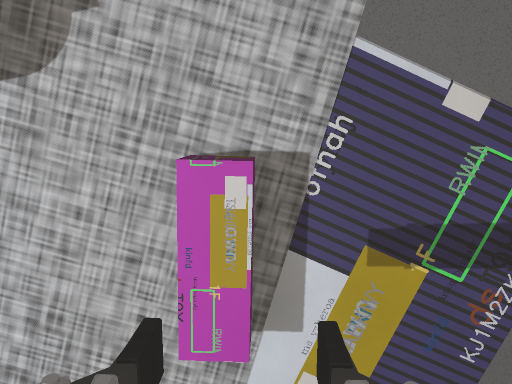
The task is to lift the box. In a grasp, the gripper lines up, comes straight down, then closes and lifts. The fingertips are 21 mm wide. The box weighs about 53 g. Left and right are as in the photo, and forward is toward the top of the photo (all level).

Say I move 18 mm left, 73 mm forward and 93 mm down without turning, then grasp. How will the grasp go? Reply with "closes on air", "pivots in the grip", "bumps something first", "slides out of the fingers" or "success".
success
